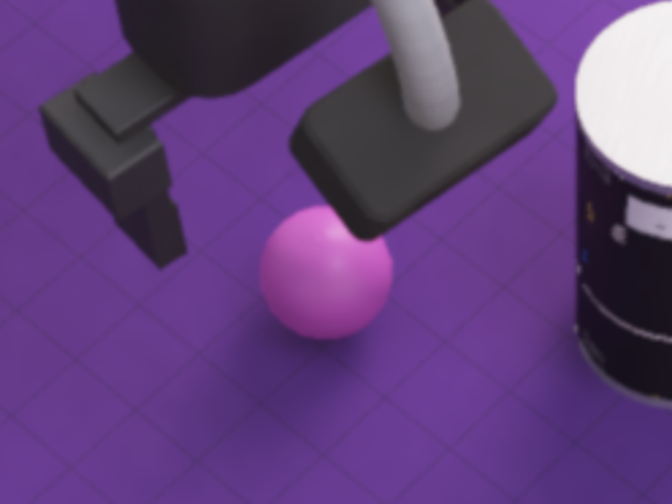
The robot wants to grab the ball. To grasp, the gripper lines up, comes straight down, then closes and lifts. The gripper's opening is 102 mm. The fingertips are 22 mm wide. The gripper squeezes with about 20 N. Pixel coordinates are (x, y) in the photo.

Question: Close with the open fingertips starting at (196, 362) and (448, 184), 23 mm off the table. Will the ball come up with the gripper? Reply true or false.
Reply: true
